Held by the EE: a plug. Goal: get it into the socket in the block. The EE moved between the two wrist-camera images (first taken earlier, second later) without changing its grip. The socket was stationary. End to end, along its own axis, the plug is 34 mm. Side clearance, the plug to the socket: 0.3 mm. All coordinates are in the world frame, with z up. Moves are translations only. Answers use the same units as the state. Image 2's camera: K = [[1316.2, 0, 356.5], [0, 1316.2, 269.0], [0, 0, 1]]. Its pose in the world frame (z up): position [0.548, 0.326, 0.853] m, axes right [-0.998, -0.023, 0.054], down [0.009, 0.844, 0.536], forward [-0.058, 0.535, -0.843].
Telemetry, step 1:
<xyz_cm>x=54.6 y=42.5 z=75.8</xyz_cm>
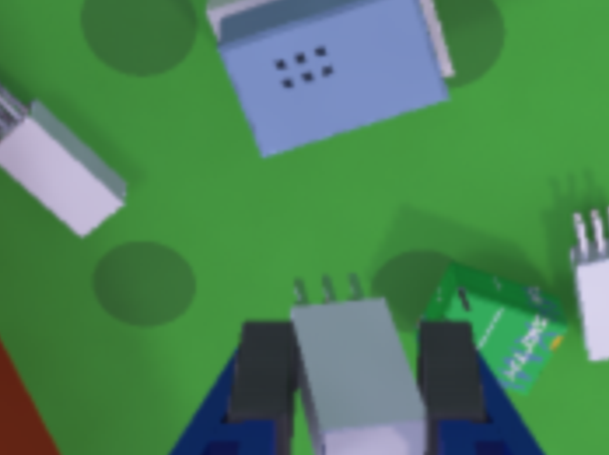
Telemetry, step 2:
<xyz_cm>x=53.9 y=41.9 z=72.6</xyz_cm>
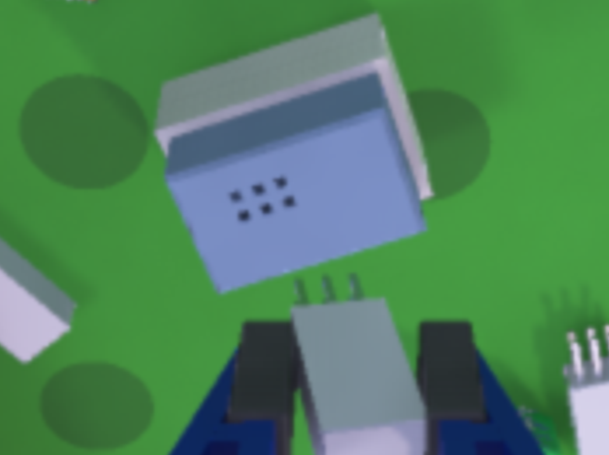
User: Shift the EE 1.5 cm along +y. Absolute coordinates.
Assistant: x=53.9 y=43.4 z=72.6
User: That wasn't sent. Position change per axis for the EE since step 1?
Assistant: x=-0.7 y=-0.6 z=-3.2
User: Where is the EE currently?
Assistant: x=53.9 y=41.9 z=72.6
